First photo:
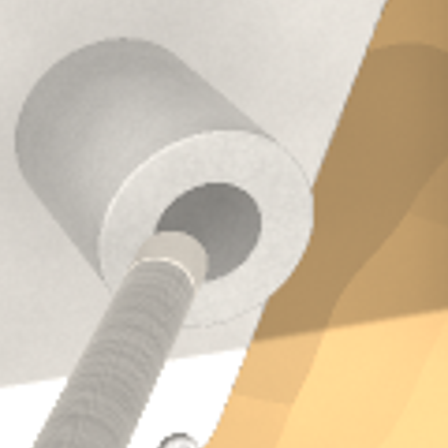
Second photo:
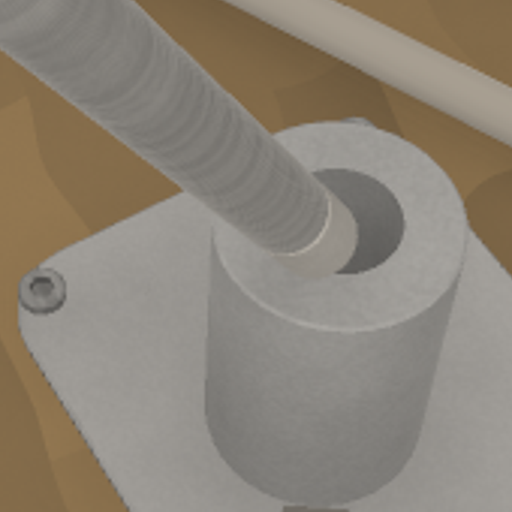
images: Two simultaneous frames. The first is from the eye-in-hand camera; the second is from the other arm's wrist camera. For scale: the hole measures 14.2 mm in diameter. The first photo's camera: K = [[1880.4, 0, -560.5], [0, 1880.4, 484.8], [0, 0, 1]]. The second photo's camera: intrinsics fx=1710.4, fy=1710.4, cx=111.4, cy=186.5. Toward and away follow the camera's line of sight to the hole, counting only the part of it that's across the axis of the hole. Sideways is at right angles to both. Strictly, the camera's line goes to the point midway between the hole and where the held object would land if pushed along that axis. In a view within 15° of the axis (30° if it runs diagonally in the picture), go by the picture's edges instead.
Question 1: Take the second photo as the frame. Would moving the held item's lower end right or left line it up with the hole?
right
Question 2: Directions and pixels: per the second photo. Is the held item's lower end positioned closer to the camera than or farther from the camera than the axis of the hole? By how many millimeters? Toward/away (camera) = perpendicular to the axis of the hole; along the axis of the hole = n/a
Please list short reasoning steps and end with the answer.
The second photo: leading end at (318, 239), hole at (339, 220)
The first photo: leading end at (172, 261), hole at (207, 233)
Let g be the gap along the axis, d the offset away from the second photo's camera, and s the offset to the right in the second photo
s ≈ -1.9 mm
In the second photo it looks -2.4 mm out along the axis: 0.57 g + 0.82 d + 0.01 s = -2.4
In the first photo it looks -5.4 mm across the axis (right is positive): 0.99 d - 0.11 s = -5.4
Solving: g = 4.0 mm, d = -5.7 mm
So: closer, 5.7 mm
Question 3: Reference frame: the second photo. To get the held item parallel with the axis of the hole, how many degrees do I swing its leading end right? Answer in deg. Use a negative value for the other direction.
-18
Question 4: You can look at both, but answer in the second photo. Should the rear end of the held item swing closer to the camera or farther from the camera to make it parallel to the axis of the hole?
farther
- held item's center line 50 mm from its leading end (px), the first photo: (95, 416)
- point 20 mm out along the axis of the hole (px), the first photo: (264, 293)
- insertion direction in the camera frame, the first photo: [0.00, -0.49, 0.87]
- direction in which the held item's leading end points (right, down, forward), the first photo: [0.47, -0.44, 0.77]
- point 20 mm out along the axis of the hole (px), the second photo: (355, 106)
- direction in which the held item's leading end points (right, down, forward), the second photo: [0.39, 0.27, 0.88]
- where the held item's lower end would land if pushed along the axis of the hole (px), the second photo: (316, 260)
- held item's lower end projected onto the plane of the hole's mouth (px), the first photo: (162, 249)
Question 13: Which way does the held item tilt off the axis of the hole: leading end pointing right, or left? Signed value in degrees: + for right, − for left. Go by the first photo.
19
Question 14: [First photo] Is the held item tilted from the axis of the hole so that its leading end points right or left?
right
